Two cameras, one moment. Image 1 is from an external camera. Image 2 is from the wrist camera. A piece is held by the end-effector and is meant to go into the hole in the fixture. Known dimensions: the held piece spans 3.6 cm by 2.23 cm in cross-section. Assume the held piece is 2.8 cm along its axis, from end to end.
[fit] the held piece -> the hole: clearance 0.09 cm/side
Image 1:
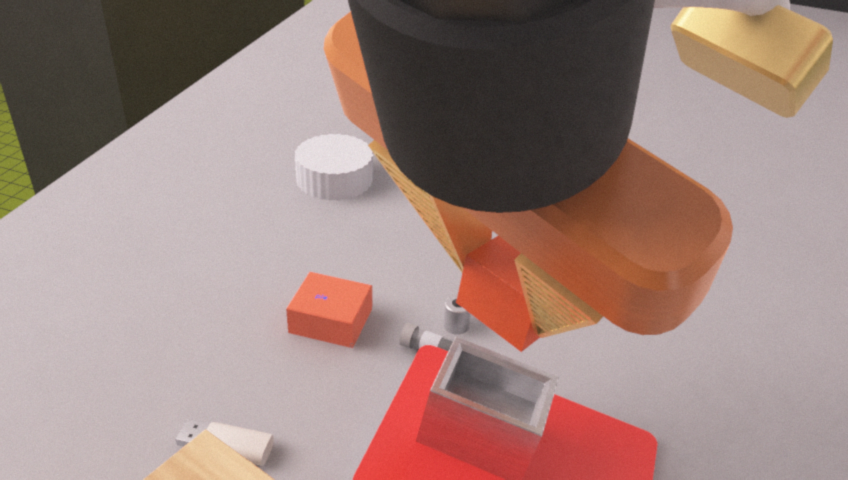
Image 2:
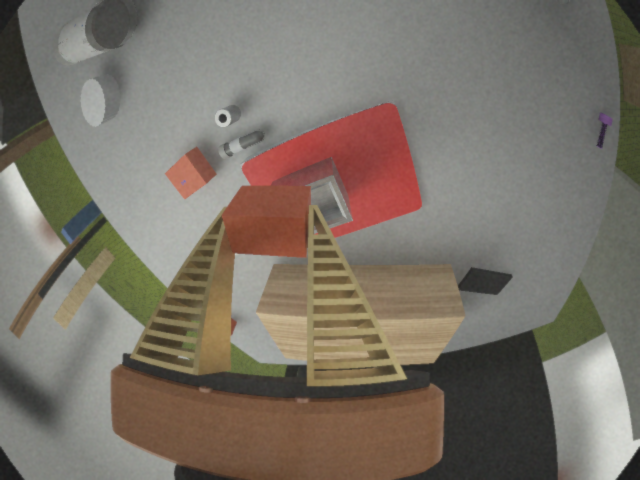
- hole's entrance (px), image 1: (496,383)
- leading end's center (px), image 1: (504,315)
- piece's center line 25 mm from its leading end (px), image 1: (516,271)
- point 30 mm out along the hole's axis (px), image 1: (514,334)
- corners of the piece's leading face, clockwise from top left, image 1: (455,303), (489,280), (553,327), (521,352)
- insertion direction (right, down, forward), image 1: [-0.18, 0.76, 0.63]
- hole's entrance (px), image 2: (307,212)
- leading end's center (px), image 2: (277,204)
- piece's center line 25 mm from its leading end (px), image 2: (265,233)
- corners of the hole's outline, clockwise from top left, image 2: (272,207), (328,185), (343,217), (290,236)
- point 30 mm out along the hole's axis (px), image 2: (304,242)
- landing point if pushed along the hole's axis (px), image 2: (282,189)
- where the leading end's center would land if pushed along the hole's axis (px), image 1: (494,344)
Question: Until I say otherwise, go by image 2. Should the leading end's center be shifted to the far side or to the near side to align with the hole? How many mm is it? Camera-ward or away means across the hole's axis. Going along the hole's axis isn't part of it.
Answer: far side, 12.0 mm
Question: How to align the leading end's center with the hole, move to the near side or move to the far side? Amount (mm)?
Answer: far side, 12.0 mm
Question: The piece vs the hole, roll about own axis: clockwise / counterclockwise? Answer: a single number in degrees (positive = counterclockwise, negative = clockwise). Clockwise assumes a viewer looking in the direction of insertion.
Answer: -24
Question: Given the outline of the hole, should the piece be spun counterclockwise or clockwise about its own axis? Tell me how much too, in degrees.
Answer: counterclockwise, 24°
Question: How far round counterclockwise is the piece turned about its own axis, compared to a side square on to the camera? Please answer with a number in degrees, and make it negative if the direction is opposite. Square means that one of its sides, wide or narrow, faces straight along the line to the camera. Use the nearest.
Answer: 24
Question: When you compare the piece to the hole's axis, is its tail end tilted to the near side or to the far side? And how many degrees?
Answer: far side, 3°
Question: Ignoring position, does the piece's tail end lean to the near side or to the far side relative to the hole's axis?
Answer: far side
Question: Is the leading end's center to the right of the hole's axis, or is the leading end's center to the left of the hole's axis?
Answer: left
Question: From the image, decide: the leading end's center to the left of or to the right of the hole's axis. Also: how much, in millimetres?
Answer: left, 18.1 mm
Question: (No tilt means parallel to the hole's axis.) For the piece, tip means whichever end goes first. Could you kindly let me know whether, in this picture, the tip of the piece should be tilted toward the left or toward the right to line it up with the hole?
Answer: The tip should be tilted toward the left.
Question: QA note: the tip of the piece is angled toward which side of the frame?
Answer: Right
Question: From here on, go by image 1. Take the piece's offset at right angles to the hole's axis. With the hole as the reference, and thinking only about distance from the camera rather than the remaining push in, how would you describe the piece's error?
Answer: Further from the camera than the target
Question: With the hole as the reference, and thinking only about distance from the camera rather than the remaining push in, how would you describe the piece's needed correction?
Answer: Closer to the camera
